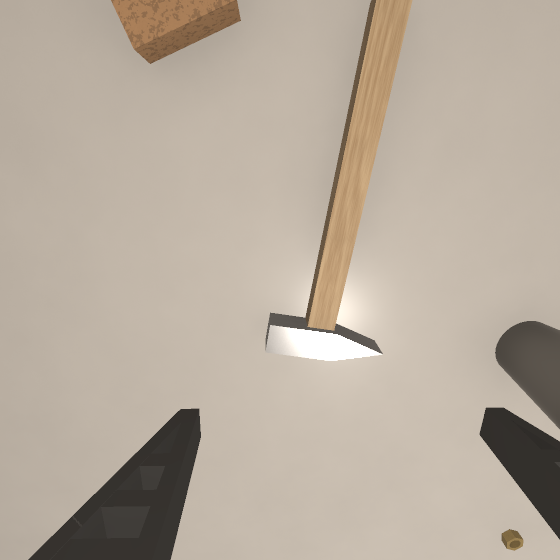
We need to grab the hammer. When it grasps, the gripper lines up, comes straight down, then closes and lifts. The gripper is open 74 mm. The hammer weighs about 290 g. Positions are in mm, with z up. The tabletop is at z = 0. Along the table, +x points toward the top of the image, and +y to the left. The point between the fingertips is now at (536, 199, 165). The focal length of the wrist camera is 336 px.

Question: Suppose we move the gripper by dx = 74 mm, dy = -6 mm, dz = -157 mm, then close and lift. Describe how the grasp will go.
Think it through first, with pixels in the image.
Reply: Open fingertips: (249, 151) and (364, 154)
Their height above the table: 8 mm
Way in: a finger hits the hammer at (372, 160).
Answer: A finger hits the hammer on the way in.

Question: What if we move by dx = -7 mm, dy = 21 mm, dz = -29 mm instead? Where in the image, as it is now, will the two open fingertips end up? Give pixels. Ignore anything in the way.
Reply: (156, 380) and (370, 380)

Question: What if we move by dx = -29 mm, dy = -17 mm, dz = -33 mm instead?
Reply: (268, 424) and (460, 423)

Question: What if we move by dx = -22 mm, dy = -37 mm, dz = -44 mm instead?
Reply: (317, 388) and (496, 387)

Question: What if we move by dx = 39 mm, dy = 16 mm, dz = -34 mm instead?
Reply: (162, 247) and (393, 250)

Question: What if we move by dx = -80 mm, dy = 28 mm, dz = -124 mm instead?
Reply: (203, 391) and (312, 391)

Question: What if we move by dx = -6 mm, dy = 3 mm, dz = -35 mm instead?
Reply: (211, 367) and (413, 367)

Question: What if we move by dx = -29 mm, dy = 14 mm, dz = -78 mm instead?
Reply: (206, 361) and (351, 361)

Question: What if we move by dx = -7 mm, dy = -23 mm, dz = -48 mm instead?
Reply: (281, 350) and (462, 351)
